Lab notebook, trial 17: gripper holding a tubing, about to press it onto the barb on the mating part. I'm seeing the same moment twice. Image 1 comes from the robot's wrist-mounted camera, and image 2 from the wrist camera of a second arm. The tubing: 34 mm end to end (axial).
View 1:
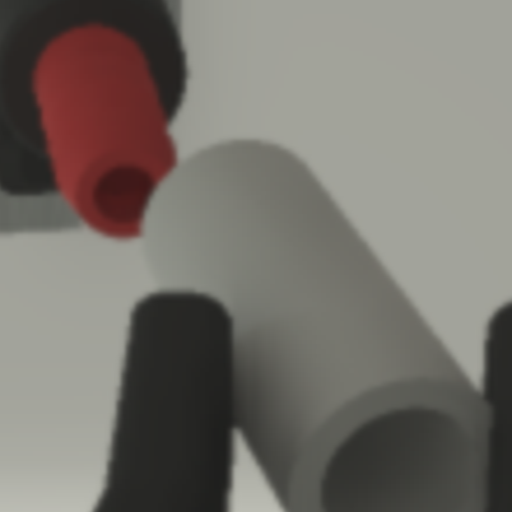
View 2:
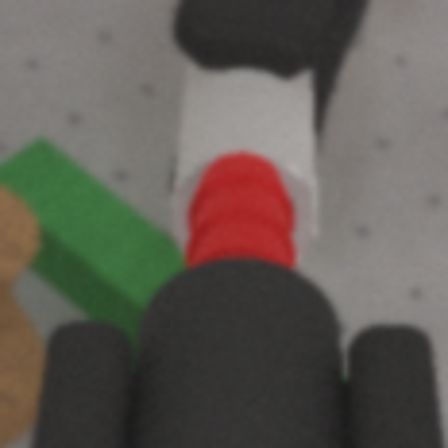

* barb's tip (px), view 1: (125, 194)
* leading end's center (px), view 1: (232, 226)
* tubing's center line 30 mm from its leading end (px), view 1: (375, 443)
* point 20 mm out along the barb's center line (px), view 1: (163, 324)
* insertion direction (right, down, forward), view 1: [-0.16, -0.50, 0.85]
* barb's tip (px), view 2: (241, 187)
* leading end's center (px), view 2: (244, 219)
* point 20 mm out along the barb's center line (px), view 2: (242, 76)
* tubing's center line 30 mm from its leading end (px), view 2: (248, 96)
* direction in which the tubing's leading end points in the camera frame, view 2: [-0.04, 0.51, -0.86]
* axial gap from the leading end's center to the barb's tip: 6 mm
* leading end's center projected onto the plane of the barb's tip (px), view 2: (243, 253)
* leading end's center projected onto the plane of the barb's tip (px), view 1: (220, 193)
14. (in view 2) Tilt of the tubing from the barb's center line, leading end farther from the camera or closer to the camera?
closer
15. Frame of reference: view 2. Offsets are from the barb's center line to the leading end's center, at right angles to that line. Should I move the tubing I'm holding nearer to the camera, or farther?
I should move it nearer.
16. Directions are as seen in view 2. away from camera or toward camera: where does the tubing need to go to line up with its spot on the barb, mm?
toward camera, 7 mm
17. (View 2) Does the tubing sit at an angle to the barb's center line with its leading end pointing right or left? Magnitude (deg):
left, 1 deg
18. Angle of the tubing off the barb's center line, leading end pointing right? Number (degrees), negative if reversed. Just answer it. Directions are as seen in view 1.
-6
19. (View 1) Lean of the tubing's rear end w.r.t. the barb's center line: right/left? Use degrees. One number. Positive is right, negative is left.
+6
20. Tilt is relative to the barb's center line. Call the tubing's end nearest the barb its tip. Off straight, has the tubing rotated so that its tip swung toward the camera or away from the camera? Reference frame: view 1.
Toward the camera
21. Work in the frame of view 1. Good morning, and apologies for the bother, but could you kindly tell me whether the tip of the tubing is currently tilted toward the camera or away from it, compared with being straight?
Toward
